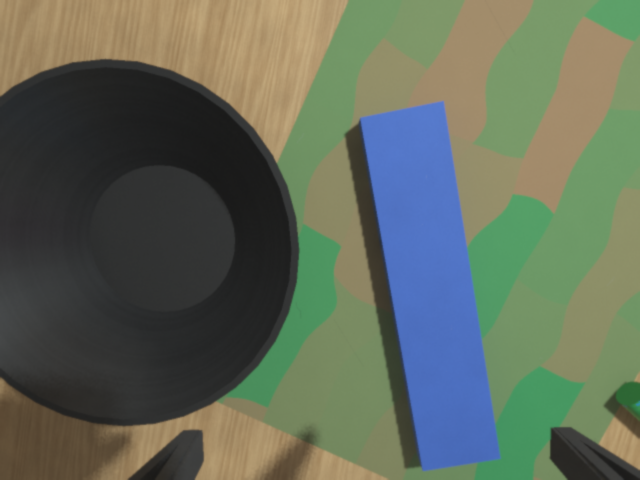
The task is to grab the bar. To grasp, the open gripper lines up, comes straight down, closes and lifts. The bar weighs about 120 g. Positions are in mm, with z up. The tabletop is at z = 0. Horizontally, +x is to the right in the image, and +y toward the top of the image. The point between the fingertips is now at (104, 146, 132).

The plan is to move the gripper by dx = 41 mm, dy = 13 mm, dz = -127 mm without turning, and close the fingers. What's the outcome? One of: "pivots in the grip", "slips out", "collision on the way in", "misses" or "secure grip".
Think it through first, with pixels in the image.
Open fingertips: (344, 292) and (506, 289)
Their height above the table: 5 mm
Way in: clear.
The fingers overlap it by 10 mm from their tips.
Width at the pads: 45 mm
Once gripped, the pads press on it about 10° from head-on.
Weight: about 120 g
Center of mass: (429, 291), 1 mm horizontally from the middle of where it's gripped
The pads can hold that.
Answer: secure grip
